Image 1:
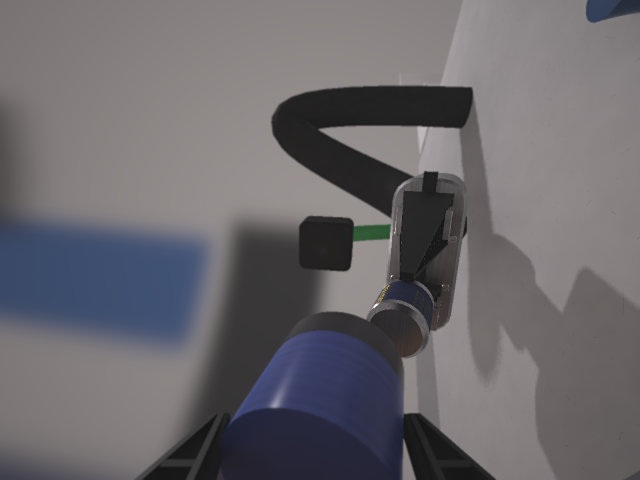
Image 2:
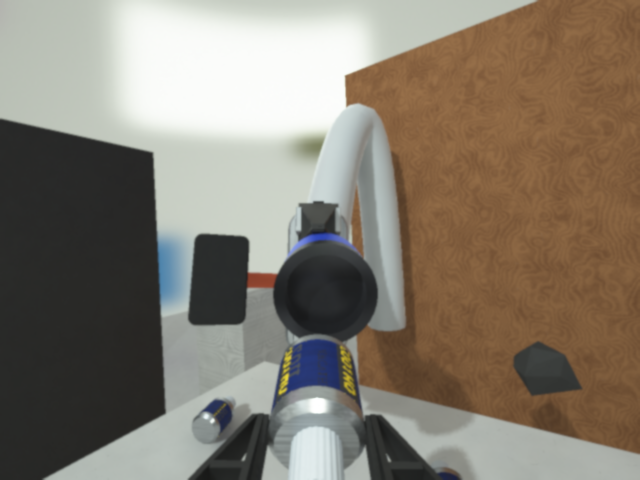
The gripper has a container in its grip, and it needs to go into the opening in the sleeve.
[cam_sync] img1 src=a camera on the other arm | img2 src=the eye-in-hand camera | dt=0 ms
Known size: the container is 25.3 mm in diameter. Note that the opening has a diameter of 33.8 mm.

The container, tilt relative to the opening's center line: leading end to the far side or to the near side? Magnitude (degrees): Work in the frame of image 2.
9° to the near side

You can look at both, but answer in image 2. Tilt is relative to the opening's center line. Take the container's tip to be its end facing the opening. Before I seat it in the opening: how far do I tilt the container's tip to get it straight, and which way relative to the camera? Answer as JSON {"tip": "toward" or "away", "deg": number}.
{"tip": "away", "deg": 9}

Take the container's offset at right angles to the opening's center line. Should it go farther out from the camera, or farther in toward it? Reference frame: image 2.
Farther in toward the camera, 17 mm.

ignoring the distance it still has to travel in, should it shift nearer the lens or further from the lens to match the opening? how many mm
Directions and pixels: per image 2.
nearer the lens, 17 mm
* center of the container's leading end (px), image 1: x=394, y=333
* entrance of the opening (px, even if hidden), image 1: x=340, y=366
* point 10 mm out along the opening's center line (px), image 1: x=346, y=349
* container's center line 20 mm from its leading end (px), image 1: x=403, y=310
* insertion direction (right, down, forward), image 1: [-0.27, 0.27, -0.92]
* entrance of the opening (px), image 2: x=325, y=295
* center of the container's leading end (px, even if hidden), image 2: x=317, y=362
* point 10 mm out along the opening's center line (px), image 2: x=326, y=303
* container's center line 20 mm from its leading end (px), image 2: x=317, y=410
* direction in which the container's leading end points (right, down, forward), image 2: [0.00, -0.28, 0.96]
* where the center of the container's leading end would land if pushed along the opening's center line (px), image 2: x=317, y=335
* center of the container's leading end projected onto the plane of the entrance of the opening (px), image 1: x=391, y=369

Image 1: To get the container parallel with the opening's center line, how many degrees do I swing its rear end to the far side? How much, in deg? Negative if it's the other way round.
1

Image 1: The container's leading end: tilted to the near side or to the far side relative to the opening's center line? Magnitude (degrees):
1° to the far side
